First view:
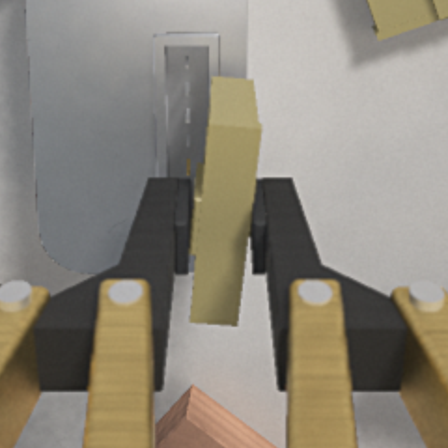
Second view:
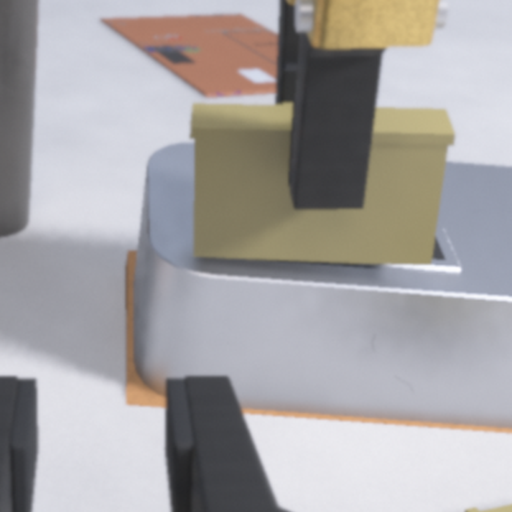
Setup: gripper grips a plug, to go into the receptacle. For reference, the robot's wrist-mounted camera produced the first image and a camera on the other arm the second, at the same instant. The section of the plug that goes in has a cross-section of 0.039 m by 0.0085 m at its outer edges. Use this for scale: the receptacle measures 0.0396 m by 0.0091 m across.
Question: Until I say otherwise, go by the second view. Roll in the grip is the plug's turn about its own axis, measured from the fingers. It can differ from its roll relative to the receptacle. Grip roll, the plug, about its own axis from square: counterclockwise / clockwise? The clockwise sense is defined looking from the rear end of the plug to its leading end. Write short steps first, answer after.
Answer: Across its leading end, its midline runs from (194, 243) to (426, 252)
Square in the fingers, that would run from (194, 249) to (424, 246)
So it's rolled about 5° clockwise
So: Clockwise

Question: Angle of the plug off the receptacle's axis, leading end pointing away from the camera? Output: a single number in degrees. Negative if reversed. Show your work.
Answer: If it were straight, the plug would be seen about 56° from end-on
It's seen about 57° from end-on
Its rear end leans 57 - 56 = 1° farther from the camera, so its leading end points closer to the camera
So: -1

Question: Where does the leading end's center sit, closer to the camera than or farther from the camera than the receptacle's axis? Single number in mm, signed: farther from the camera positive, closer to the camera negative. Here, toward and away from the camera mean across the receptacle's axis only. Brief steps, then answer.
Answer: The second view: leading end at (309, 248), receptacle at (329, 236)
The first view: leading end at (223, 163), receptacle at (187, 137)
Let g be the gap along the axis, d the offset away from the second view's camera, and s the offset to the right in the second view
s ≈ -2.9 mm
In the second view it looks -2.7 mm out along the axis: 0.84 g + 0.54 d + 0.01 s = -2.7
In the first view it looks 7.7 mm across the axis (right is positive): -0.97 d + 0.23 s = 7.7
Solving: g = 2.4 mm, d = -8.6 mm
So: -8.6

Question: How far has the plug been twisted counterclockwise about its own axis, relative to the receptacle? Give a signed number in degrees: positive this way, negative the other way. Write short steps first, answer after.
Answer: Across its leading end, its midline runs from (194, 243) to (426, 252)
Matched to the receptacle, that would run from (194, 249) to (424, 246)
So it's rolled about 5° clockwise
So: -5
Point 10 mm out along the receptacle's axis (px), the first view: (187, 154)
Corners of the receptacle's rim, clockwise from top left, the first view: (164, 45), (208, 45), (209, 223), (167, 223)
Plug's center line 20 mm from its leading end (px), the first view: (223, 215)
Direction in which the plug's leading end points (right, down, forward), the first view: [0.00, -0.31, 0.95]
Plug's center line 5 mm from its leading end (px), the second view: (310, 223)
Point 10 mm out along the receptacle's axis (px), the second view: (340, 189)
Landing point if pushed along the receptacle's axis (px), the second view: (306, 259)
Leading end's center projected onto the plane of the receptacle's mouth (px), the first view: (223, 159)

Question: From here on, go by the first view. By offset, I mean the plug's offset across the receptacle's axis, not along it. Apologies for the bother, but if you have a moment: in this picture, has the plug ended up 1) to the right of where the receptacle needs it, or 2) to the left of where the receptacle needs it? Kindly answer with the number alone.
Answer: 1

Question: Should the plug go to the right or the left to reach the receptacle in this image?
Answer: The left
